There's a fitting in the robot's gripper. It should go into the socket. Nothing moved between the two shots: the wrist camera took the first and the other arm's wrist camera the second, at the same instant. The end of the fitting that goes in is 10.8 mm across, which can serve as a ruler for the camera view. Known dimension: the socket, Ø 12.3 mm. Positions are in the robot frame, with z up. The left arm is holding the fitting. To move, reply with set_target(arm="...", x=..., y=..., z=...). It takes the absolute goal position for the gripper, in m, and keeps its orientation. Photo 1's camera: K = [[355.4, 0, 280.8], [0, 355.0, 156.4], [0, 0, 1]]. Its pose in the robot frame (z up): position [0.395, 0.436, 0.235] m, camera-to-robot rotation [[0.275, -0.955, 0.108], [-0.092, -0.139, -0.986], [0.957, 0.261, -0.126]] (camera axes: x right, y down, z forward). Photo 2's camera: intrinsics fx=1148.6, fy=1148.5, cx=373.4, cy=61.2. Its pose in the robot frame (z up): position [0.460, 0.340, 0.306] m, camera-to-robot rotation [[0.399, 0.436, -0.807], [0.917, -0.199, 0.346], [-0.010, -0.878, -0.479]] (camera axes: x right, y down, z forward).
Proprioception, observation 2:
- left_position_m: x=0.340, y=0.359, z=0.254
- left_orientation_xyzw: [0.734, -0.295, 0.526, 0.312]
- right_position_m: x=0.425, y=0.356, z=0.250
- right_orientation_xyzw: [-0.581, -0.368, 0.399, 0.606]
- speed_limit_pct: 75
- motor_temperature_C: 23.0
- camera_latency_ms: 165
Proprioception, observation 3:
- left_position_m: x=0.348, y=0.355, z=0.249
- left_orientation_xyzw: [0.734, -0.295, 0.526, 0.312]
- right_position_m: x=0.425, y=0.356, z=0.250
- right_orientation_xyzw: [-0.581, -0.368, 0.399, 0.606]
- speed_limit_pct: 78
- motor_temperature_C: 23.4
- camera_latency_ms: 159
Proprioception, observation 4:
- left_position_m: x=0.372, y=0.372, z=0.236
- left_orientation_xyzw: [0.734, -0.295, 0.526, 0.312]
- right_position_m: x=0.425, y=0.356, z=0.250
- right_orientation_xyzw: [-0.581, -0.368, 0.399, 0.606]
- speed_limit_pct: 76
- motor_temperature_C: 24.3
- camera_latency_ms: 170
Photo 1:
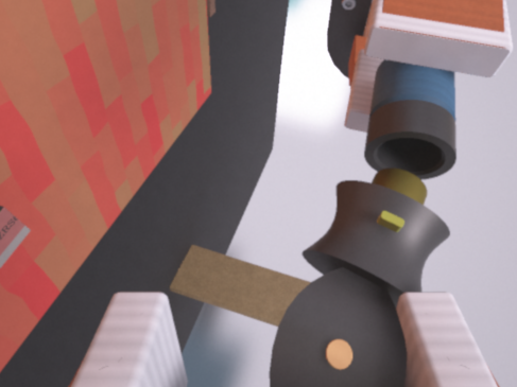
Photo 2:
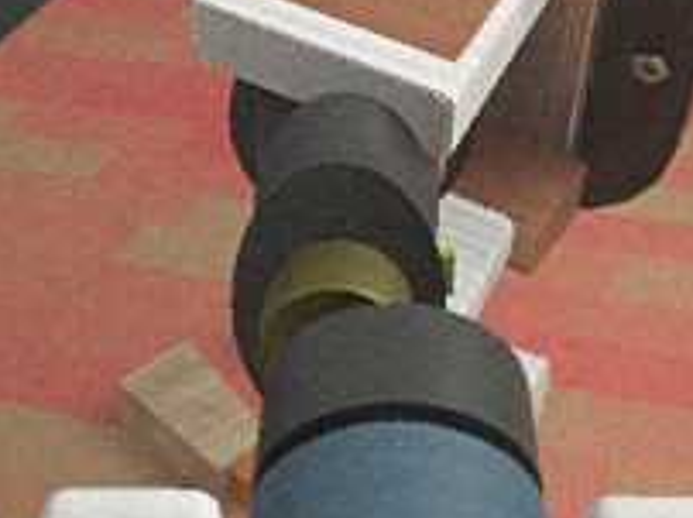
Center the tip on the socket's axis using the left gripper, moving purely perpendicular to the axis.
set_target(arm="left", x=0.374, y=0.376, z=0.236)
